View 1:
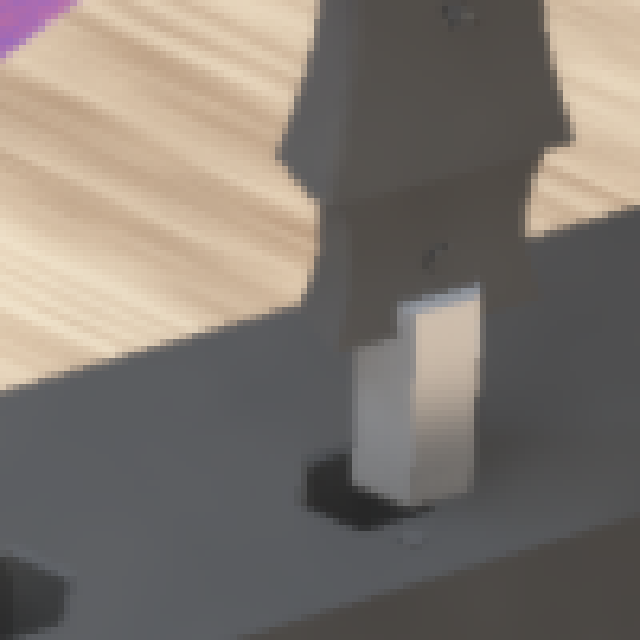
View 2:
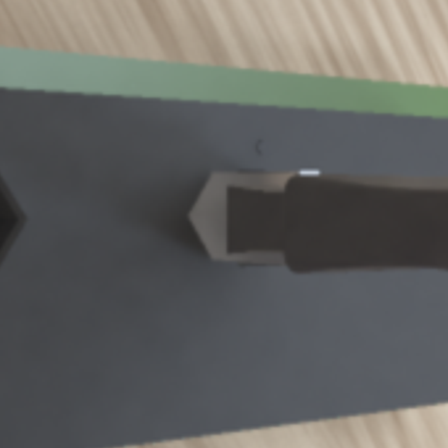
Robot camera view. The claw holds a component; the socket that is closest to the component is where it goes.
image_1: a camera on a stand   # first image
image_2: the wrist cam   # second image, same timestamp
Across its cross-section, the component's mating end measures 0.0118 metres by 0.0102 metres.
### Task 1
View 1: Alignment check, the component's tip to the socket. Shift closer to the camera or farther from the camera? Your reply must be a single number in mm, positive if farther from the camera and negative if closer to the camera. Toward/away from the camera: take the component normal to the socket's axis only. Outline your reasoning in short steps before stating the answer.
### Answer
View 1: tip at (413, 468), socket at (367, 483)
View 2: tip at (233, 215), socket at (264, 218)
Let g be the gap along the axis, d the offset away from view 1's camera, and s the offset to the right in view 1
s ≈ 3.9 mm
In view 1 it looks 1.3 mm out along the axis: 0.78 g + 0.63 d = 1.3
In view 2 it looks -0.3 mm across the axis (down is positive): 0.89 d - 0.45 s = -0.3
Solving: g = 0.3 mm, d = 1.6 mm
Answer: -1.6

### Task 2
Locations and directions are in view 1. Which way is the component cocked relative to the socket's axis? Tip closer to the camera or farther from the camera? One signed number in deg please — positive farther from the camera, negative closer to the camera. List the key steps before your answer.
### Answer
Tip at (413, 468)
30 mm back along its center line: (424, 180)
If it were straight, that would be at (418, 187)
The difference has a component of 7.5 px farther from the camera
At about 7.05 px/mm, that's 7.5 / 7.05 = 1.1 mm
Its rear end leans asin(1.1 / 30) = 2° that way, so its tip points closer to the camera
Answer: -2

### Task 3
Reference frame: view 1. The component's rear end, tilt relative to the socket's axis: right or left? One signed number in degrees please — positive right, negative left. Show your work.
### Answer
Tip at (413, 468)
30 mm back along its center line: (424, 180)
If it were straight, that would be at (418, 187)
The difference has a component of 6.3 px right
At about 11.98 px/mm, that's 6.3 / 11.98 = 0.5 mm
Its rear end leans asin(0.5 / 30) = 1° that way, so its tip points left
Answer: +1
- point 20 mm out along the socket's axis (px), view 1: (369, 298)
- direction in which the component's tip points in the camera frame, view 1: [0.00, 0.81, 0.59]
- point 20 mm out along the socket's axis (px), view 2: (359, 218)
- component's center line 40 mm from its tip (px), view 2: (430, 224)
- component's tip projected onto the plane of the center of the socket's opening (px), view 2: (232, 215)
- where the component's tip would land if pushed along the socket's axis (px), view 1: (413, 472)

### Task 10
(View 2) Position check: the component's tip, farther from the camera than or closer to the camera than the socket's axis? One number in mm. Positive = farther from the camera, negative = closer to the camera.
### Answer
-4.3
